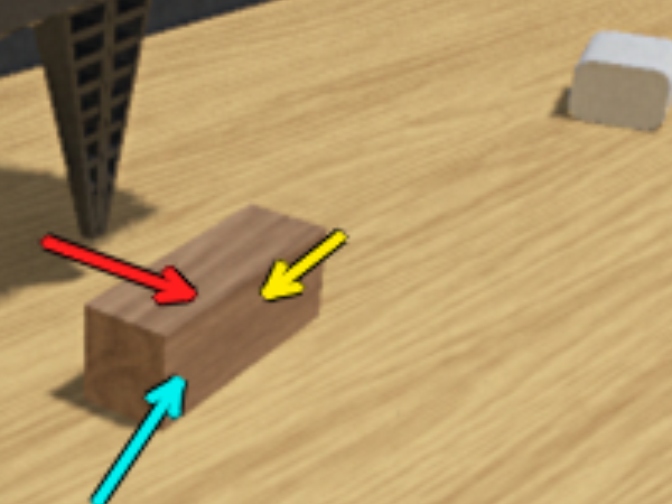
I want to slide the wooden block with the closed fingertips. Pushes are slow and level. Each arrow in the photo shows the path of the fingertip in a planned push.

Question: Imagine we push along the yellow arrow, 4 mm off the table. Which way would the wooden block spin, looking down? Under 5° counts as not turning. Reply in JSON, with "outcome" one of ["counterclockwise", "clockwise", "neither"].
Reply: {"outcome": "neither"}
